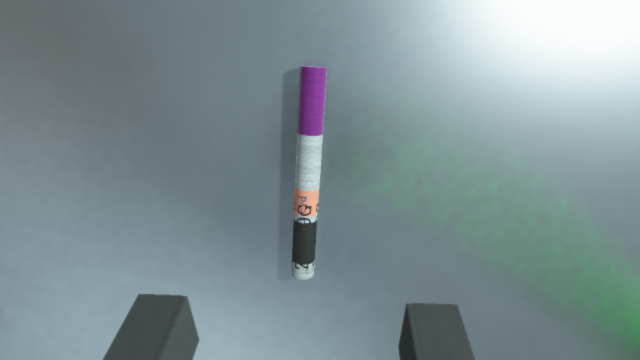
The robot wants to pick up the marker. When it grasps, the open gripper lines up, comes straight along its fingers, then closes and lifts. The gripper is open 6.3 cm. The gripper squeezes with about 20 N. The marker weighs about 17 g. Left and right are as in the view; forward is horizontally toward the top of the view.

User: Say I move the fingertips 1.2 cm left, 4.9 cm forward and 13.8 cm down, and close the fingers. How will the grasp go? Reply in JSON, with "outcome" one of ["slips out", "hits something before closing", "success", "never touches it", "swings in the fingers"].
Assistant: {"outcome": "success"}
